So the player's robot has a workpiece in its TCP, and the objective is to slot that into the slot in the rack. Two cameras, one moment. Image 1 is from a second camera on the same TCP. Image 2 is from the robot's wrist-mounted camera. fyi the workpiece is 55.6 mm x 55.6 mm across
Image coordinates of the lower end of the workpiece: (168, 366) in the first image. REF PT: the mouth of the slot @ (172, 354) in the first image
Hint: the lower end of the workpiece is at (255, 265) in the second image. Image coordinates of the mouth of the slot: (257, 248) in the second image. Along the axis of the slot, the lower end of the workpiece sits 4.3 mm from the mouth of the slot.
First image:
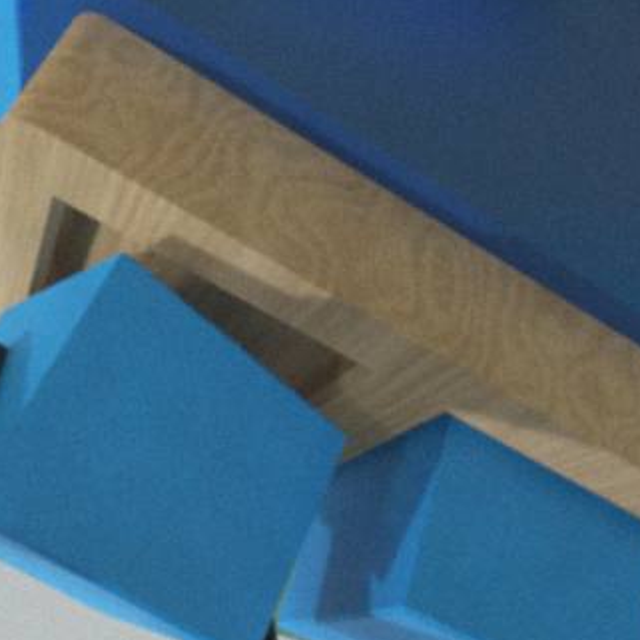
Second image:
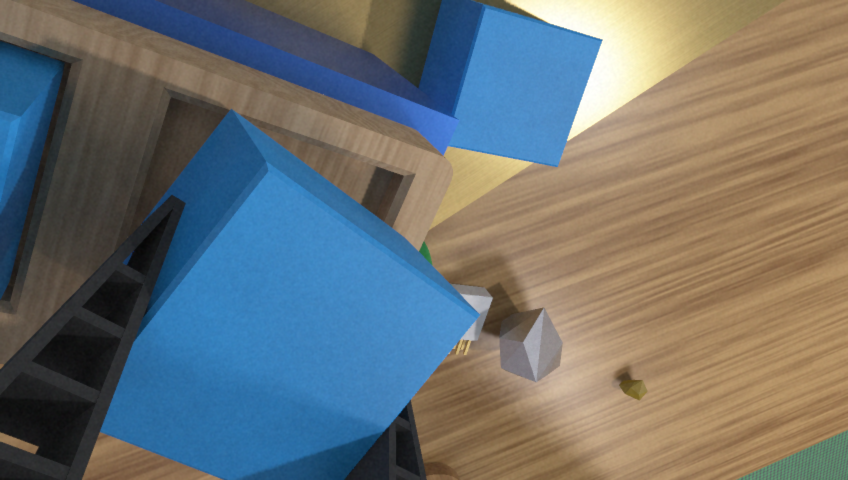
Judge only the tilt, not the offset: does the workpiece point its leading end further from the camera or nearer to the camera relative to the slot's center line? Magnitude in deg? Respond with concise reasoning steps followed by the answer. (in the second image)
Leading end at (255, 265)
30 mm back along its center line: (278, 322)
If it were straight, that would be at (267, 331)
The difference has a component of 5.4 px nearer to the camera
At about 4.03 px/mm, that's 5.4 / 4.03 = 1.3 mm
Its tail end leans asin(1.3 / 30) = 2° that way, so its leading end points further from the camera
So: Further, 2 deg
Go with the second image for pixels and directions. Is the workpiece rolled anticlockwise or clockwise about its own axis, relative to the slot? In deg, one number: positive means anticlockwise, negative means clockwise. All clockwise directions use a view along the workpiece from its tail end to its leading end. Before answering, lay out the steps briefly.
Across its leading end, its midline runs from (189, 348) to (322, 180)
Matched to the slot, that would run from (222, 358) to (290, 165)
So it's rolled about 19° clockwise
So: -19
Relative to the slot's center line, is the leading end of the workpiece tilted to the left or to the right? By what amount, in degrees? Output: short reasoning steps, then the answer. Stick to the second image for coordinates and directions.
Leading end at (255, 265)
30 mm back along its center line: (278, 322)
If it were straight, that would be at (267, 331)
The difference has a component of 12.3 px to the right
At about 4.93 px/mm, that's 12.3 / 4.93 = 2.5 mm
Its tail end leans asin(2.5 / 30) = 5° that way, so its leading end points to the left
So: Left, 5 deg
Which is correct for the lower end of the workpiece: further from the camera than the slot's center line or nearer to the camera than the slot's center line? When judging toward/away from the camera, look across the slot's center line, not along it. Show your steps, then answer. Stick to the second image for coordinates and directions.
The second image: leading end at (255, 265), slot at (257, 248)
The first image: leading end at (168, 366), slot at (172, 354)
Let g be the gap along the axis, d the offset away from the second image's camera, and s the offset to the right in the second image
s ≈ -1.3 mm
In the second image it looks 3.9 mm out along the axis: 0.44 g + 0.9 d + 0.01 s = 3.9
In the first image it looks 2.6 mm out along the axis: 0.9 g - 0.41 d + 0.17 s = 2.6
Solving: g = 4.2 mm, d = 2.3 mm
So: Further
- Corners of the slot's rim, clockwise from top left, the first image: (61, 207), (359, 370), (245, 450), (25, 341)
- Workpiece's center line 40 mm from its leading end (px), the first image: (69, 545)
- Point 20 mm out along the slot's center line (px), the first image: (133, 436)
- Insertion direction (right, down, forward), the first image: [0.32, -0.83, 0.45]
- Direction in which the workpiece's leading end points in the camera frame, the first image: [0.39, -0.83, 0.40]
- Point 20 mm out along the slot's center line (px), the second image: (265, 287)
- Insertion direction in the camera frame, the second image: [-0.30, -0.42, 0.85]
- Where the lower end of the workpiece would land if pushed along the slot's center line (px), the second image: (253, 257)
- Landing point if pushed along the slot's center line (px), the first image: (176, 349)
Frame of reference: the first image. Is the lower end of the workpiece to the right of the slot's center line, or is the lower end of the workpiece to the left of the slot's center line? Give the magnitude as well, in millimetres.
Right, 0.3 mm
